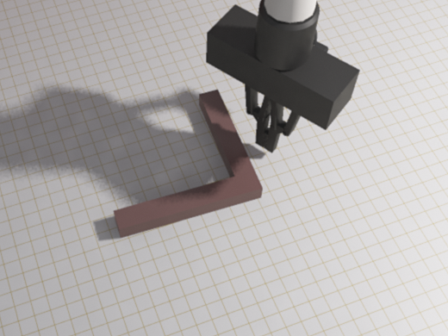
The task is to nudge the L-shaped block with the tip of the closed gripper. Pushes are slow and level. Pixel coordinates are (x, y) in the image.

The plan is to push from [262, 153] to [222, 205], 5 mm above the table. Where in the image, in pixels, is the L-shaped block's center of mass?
[205, 173]

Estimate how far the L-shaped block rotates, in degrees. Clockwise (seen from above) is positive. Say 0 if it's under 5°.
17
